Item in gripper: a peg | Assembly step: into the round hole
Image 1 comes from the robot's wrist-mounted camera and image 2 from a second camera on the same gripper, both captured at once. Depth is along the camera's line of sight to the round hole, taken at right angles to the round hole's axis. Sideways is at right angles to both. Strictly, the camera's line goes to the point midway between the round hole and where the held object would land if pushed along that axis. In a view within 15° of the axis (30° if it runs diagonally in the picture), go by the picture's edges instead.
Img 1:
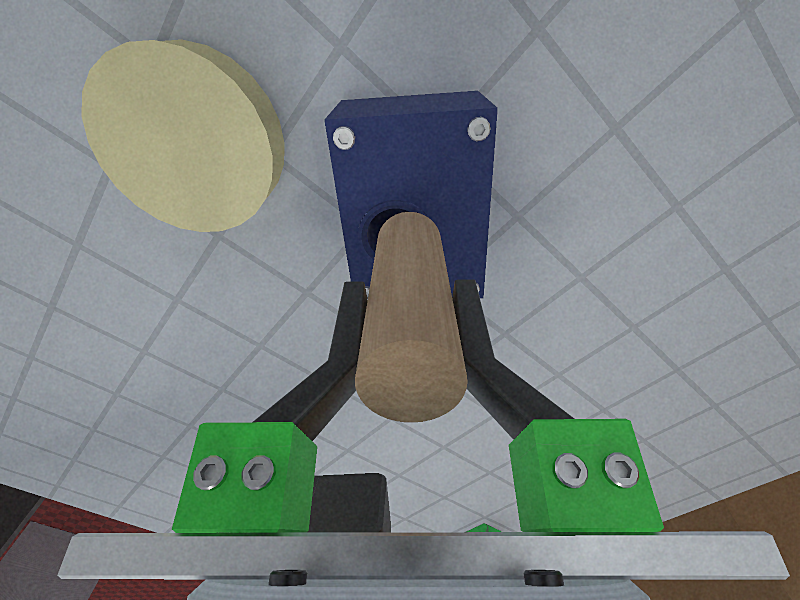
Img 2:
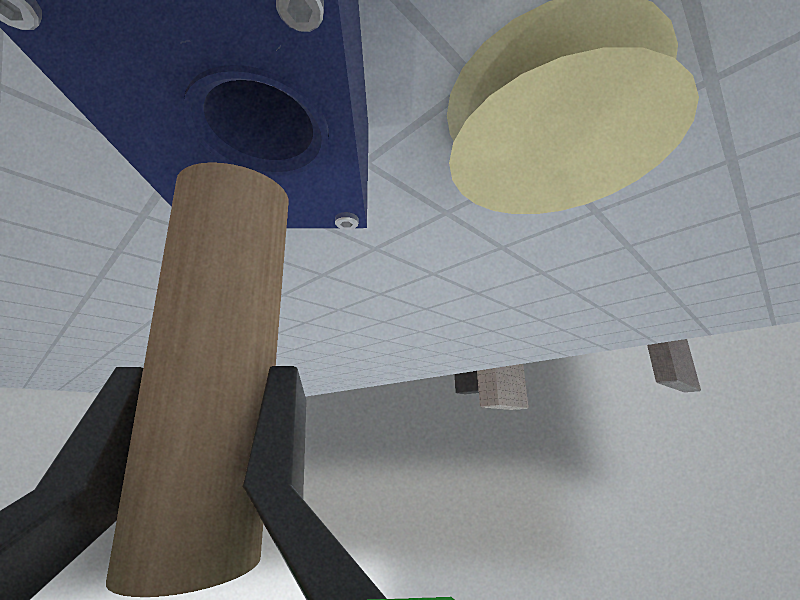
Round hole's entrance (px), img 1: (395, 238)
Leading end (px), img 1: (409, 242)
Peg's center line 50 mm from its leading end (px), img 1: (410, 334)
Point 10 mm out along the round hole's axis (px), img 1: (395, 251)
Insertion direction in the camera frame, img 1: [0.01, -0.58, 0.82]
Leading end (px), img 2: (235, 194)
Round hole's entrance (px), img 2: (259, 132)
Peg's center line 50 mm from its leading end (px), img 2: (202, 459)
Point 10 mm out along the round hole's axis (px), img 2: (253, 172)
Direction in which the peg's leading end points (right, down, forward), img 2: [-0.01, -0.96, 0.29]
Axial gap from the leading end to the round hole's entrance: 12.2 mm
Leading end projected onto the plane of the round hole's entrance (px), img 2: (242, 146)
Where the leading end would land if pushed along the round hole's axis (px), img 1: (408, 226)
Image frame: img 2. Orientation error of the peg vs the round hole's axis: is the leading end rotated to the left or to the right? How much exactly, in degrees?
Left, 1 deg
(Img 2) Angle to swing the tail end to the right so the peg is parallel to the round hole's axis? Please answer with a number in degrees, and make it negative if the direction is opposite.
-1
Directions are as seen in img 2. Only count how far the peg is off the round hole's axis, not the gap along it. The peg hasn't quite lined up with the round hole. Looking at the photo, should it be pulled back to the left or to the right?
It should be pulled back to the right.
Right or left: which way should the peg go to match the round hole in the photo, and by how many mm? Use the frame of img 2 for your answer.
Right, 2.8 mm
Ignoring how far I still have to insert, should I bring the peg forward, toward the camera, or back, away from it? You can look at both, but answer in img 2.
I should bring it forward.
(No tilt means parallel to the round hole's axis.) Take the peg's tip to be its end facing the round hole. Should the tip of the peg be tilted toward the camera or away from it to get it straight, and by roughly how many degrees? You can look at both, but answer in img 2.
Away from the camera, 3°
